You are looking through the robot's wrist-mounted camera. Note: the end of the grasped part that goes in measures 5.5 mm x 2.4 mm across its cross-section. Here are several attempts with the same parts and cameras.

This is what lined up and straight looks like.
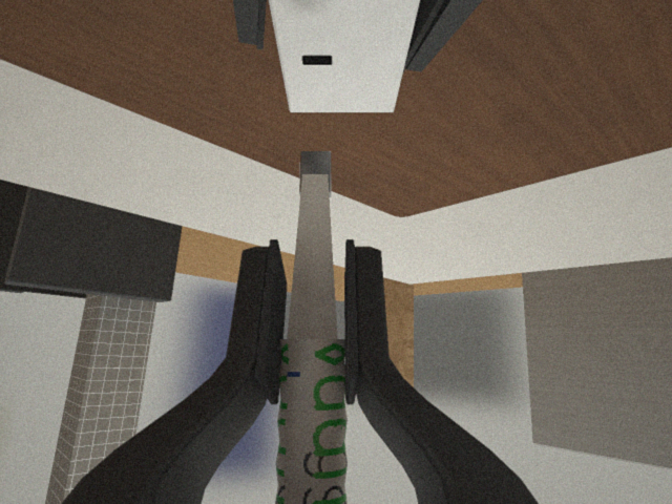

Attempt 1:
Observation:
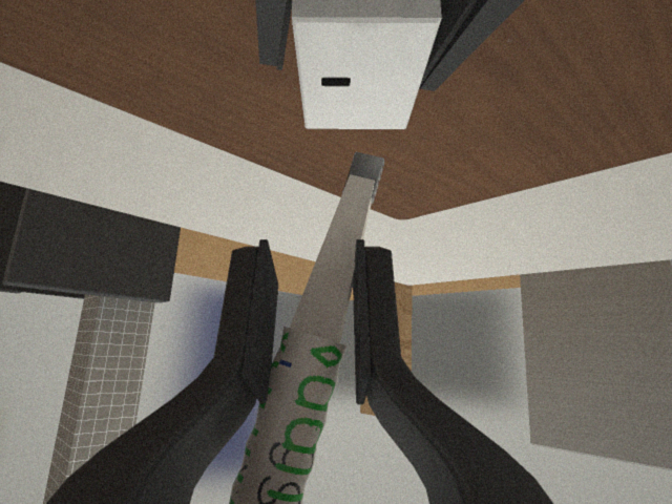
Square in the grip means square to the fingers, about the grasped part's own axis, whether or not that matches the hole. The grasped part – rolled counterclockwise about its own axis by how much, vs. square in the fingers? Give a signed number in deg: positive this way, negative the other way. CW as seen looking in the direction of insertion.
5

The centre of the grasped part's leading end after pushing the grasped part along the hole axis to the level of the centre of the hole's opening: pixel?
(367,69)

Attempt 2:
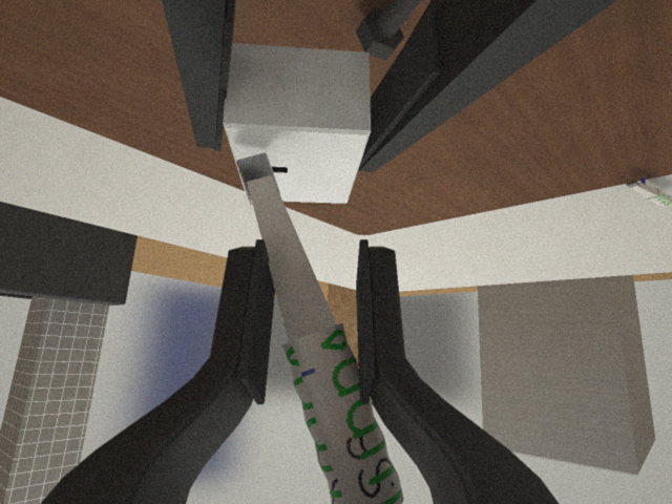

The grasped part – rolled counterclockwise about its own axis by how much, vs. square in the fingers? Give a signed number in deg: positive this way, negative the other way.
-7

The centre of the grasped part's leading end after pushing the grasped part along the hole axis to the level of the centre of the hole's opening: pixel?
(252,147)

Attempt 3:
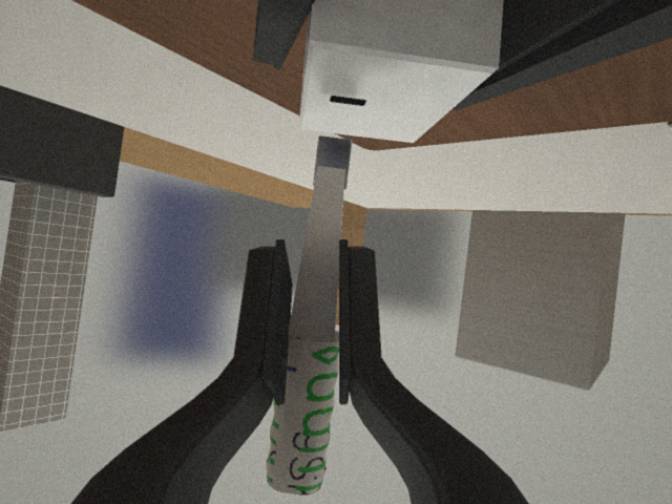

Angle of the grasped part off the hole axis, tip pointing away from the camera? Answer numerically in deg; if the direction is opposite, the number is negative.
-7

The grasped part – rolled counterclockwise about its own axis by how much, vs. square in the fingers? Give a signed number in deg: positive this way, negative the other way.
1

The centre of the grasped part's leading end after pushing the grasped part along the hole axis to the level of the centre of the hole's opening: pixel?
(338,102)

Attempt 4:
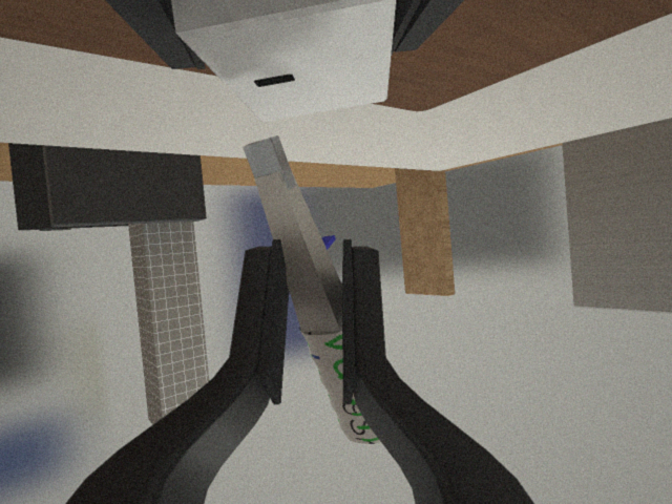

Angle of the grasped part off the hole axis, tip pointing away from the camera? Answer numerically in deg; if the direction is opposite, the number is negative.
-20

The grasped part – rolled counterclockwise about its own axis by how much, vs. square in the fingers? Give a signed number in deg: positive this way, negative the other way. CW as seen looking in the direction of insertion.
22

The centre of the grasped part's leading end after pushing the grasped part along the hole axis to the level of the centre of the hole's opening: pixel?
(252,85)
